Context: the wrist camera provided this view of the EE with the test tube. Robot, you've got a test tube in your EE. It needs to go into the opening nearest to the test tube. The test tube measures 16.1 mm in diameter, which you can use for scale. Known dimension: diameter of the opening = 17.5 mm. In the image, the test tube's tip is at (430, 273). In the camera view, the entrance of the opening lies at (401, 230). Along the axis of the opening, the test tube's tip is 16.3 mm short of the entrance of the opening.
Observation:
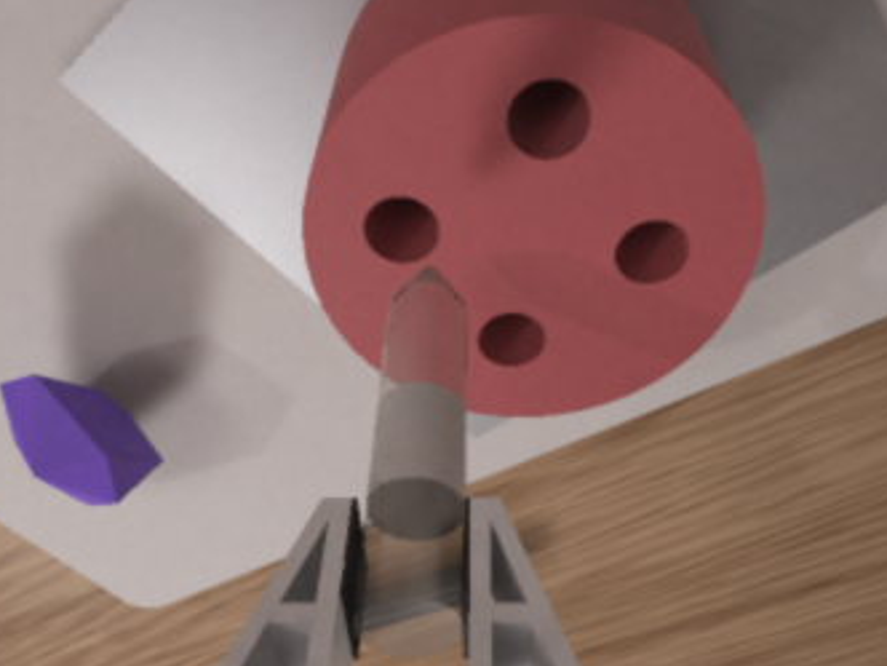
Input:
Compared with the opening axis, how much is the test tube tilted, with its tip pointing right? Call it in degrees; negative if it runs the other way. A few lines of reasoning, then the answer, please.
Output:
Tip at (430, 273)
50 mm back along its center line: (420, 440)
If it were straight, that would be at (420, 440)
The difference has a component of 0.0 px right
At about 5.76 px/mm, that's 0.0 / 5.76 = 0.0 mm
Its rear end leans asin(0.0 / 50) = 0° that way
=> 0
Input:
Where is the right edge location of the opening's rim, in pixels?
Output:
(439, 234)
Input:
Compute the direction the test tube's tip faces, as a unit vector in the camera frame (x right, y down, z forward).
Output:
[0.00, -0.72, 0.70]
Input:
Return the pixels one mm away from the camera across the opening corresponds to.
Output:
3.8
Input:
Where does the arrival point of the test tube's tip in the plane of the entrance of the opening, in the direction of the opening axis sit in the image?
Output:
(433, 231)
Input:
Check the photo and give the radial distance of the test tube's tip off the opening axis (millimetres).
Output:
7.2
